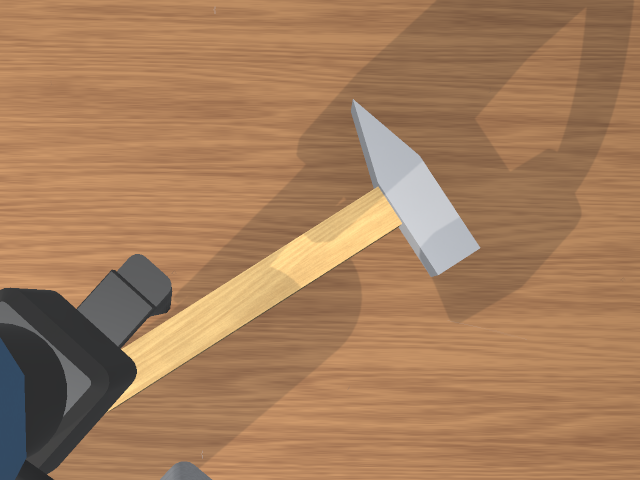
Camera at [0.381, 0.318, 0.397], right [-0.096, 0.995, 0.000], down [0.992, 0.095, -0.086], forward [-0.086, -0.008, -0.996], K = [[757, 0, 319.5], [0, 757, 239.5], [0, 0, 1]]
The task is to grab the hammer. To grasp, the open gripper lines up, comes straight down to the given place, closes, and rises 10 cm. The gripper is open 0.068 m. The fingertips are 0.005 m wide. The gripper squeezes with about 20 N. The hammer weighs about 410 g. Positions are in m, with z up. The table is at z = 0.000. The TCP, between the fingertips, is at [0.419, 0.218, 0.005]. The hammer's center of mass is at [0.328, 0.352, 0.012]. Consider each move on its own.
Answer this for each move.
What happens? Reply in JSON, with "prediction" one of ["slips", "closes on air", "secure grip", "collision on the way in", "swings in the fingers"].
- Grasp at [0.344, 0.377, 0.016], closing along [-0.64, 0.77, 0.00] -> {"prediction": "secure grip"}
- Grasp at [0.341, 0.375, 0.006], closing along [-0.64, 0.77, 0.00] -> {"prediction": "secure grip"}
